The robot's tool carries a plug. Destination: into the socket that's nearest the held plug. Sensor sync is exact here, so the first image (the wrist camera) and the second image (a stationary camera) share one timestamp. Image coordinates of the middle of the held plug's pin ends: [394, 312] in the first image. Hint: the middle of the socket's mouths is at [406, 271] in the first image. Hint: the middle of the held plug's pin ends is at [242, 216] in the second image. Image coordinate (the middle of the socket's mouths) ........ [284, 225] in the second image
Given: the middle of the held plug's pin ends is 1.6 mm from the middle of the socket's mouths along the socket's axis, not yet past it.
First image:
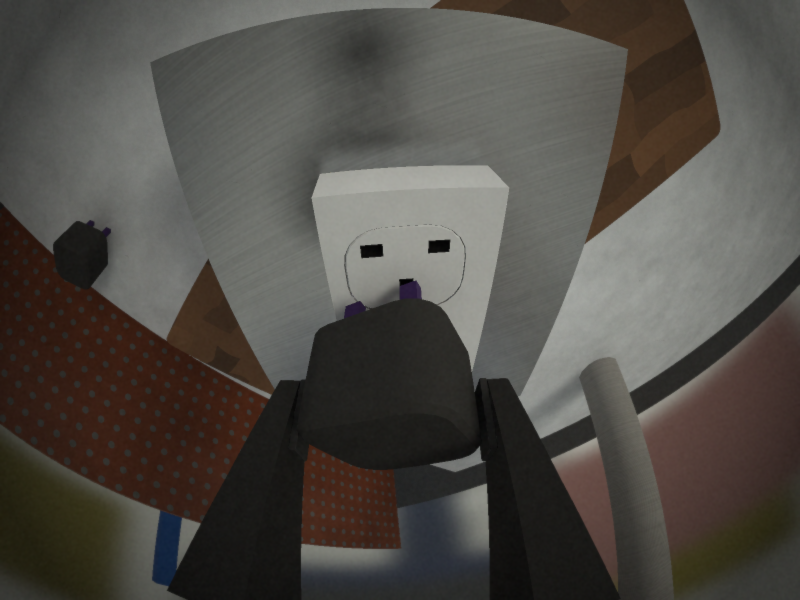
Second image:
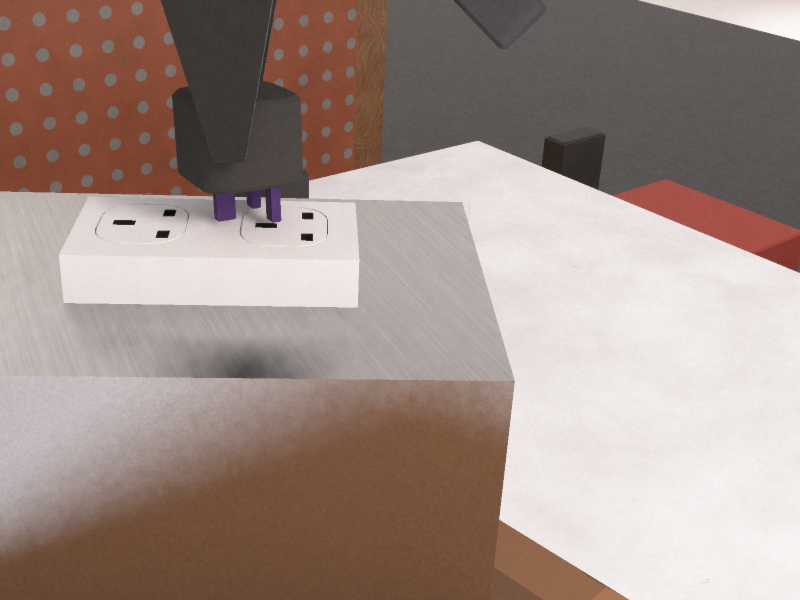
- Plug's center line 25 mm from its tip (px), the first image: [393, 369]
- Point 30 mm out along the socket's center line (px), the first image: [418, 338]
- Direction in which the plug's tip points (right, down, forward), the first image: [0.00, -0.71, 0.71]
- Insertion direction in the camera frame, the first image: [-0.09, -0.67, 0.74]
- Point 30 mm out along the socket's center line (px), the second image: [284, 157]
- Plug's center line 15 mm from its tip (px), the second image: [240, 181]
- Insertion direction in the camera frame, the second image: [-0.05, 0.89, 0.46]
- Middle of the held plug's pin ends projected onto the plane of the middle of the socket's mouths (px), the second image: [242, 220]
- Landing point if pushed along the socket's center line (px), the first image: [394, 309]

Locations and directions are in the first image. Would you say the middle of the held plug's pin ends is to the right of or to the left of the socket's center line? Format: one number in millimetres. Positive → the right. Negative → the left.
-6.2

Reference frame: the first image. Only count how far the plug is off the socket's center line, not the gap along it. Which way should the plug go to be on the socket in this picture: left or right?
right

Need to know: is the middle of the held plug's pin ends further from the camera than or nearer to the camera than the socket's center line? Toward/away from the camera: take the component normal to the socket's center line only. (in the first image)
Further

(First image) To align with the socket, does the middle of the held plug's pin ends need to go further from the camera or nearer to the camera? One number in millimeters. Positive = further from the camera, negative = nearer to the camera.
-17.0

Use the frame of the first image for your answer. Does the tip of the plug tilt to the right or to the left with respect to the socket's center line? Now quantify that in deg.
6° right

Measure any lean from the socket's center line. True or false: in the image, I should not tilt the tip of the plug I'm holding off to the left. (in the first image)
False

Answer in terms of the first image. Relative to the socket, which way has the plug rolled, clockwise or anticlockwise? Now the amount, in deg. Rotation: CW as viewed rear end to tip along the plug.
25° anticlockwise

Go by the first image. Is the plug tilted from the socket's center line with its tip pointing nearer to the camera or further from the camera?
Nearer

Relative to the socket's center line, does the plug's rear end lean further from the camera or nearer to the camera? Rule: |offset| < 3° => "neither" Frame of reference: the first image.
neither
